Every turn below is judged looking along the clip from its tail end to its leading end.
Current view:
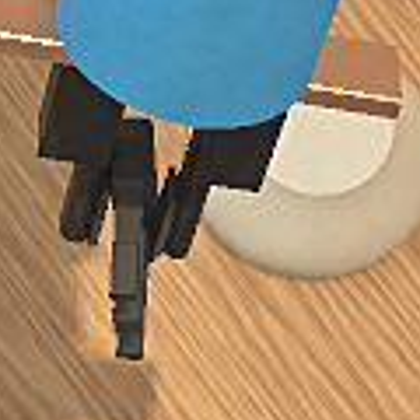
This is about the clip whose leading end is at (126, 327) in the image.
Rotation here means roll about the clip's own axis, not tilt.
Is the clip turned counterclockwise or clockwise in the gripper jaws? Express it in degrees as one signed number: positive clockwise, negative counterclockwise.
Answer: 15
